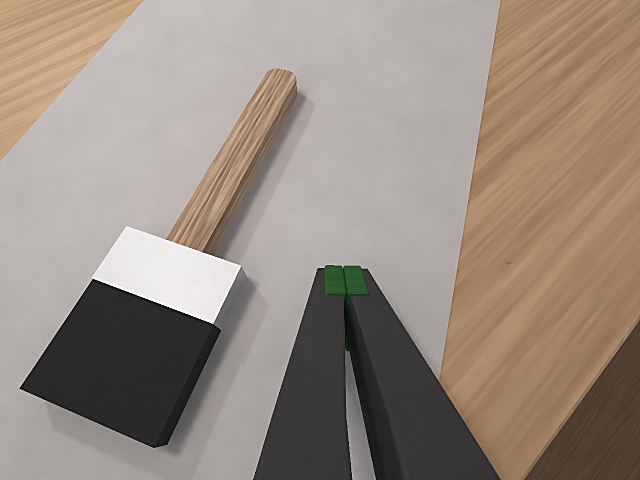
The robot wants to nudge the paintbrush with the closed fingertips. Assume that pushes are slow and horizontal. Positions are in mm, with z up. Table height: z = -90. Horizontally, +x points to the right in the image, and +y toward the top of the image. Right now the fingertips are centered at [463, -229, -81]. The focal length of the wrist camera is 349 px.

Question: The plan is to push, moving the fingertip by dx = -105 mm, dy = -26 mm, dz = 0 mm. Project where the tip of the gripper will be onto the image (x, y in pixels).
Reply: [74, 356]

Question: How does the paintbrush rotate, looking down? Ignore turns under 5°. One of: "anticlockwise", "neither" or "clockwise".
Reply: clockwise

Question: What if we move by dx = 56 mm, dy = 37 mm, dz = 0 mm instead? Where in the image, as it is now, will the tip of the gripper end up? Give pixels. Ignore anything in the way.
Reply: [459, 216]
